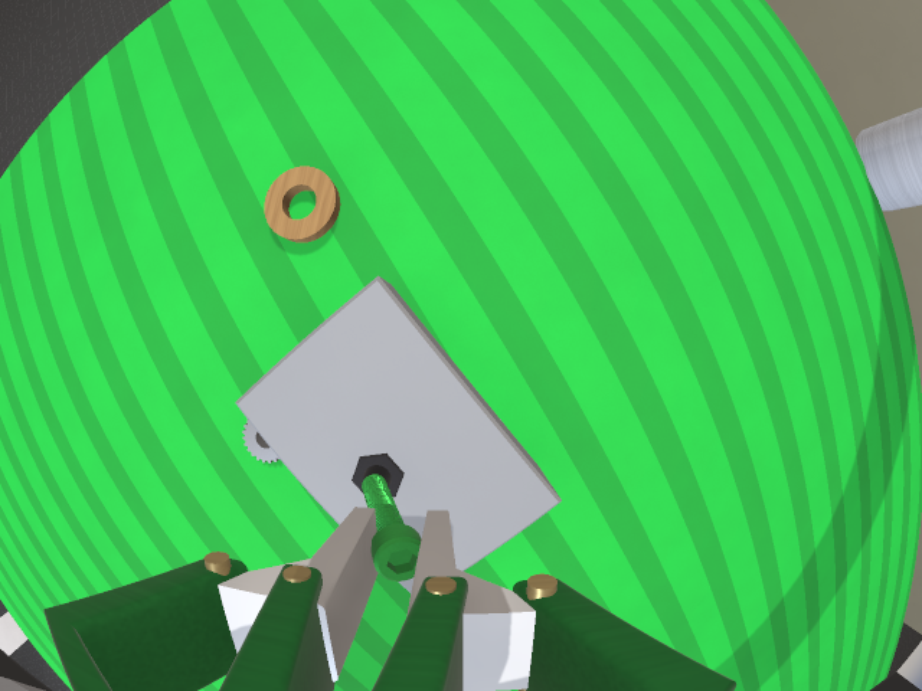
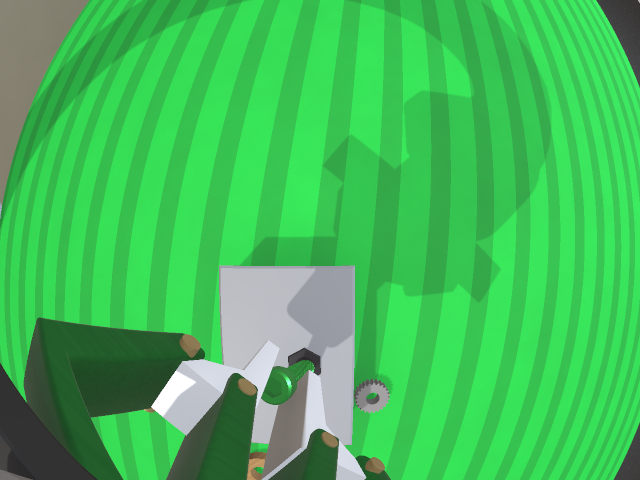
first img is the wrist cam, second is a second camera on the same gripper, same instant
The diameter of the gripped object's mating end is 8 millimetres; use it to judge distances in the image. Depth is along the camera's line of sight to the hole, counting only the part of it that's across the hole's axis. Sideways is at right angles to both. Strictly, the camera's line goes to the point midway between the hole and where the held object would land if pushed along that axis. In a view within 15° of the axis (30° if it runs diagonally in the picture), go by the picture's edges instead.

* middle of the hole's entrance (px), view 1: [377, 478]
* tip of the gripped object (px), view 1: [374, 485]
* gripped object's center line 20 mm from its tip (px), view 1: [384, 514]
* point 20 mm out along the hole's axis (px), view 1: [367, 504]
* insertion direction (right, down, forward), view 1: [-0.06, -0.07, 1.00]
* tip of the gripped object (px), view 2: [306, 367]
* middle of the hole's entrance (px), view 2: [304, 365]
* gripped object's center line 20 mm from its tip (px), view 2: [293, 375]
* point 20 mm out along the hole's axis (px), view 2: [301, 382]
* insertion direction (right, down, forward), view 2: [0.00, 0.09, 1.00]
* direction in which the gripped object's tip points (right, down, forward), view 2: [0.20, 0.27, 0.94]
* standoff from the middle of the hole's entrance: 3.6 mm
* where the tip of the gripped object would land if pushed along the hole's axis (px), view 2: [306, 365]
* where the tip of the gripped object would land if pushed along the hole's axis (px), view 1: [375, 480]
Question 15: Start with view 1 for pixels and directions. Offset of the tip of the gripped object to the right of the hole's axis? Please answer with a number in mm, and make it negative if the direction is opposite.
-0.2
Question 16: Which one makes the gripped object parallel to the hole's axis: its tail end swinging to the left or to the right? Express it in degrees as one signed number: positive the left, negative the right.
+15.4
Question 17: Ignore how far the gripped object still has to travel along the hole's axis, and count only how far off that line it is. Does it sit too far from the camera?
Yes.
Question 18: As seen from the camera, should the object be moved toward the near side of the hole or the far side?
near
